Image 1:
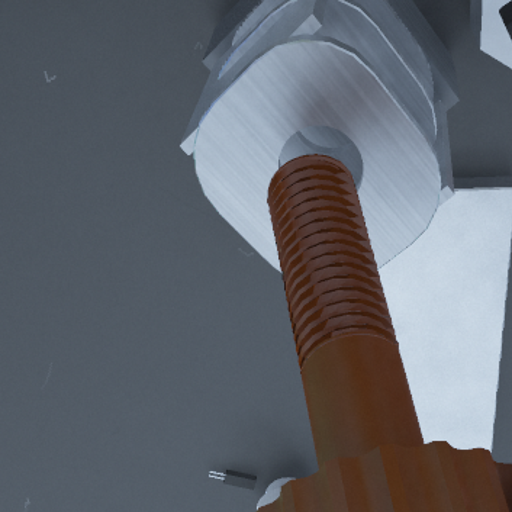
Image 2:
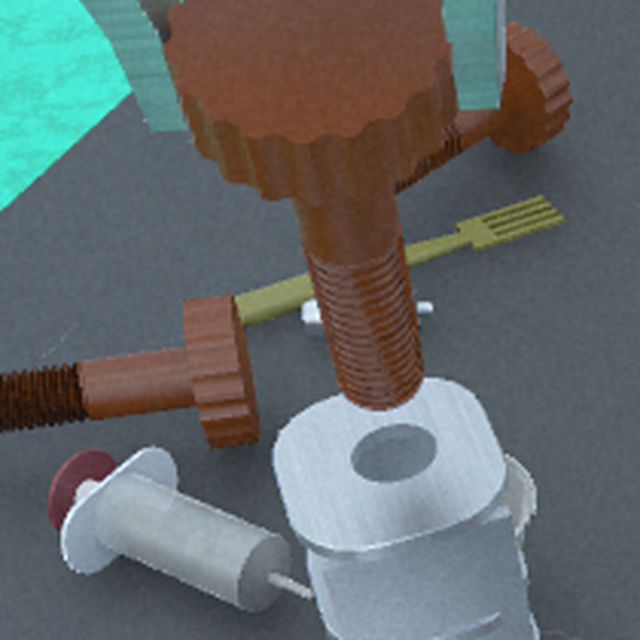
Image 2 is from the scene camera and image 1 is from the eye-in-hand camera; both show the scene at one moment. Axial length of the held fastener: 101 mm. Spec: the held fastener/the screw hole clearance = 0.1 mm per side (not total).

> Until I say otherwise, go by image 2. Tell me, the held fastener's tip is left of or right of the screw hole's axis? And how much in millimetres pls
right, 1.5 mm

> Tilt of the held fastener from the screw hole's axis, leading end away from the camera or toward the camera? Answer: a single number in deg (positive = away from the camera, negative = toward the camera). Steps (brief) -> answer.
If it were straight, the held fastener would be seen about 53° from end-on
It's seen about 35° from end-on
Its back end leans 53 - 35 = 18° toward the camera, so its leading end points away from the camera
Final answer: 18

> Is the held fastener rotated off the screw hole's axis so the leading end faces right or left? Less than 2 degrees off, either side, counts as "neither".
neither

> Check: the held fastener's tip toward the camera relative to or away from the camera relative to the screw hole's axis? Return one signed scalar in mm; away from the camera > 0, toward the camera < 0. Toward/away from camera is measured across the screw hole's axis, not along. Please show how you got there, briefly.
Image 2: leading end at [381, 375], screw hole at [394, 452]
Image 1: leading end at [311, 191], screw hole at [321, 169]
Let g be the gap along the axis, d the offset away from image 2's camera, and s the offset to the right in image 2
s ≈ 1.5 mm
In image 2 it looks 17.1 mm out along the axis: 0.77 g + 0.64 d = 17.1
In image 1 it looks 4.7 mm out along the axis: 0.4 g - 0.63 d - 0.67 s = 4.7
Solving: g = 19.5 mm, d = 3.3 mm
Final answer: 3.3
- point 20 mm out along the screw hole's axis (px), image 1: [315, 208]
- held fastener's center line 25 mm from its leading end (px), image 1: [329, 272]
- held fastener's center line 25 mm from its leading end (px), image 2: [366, 307]
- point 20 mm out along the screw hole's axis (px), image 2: [376, 384]
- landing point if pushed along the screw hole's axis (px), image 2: [398, 442]
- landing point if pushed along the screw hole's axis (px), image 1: [316, 154]
